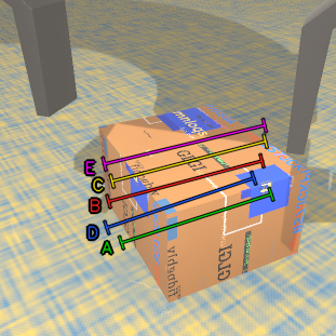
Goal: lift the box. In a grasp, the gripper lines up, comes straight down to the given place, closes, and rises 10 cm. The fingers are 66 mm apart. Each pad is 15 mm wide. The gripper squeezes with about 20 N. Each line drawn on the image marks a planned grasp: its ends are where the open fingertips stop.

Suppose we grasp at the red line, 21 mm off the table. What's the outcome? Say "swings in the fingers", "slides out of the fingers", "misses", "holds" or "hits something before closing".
holds
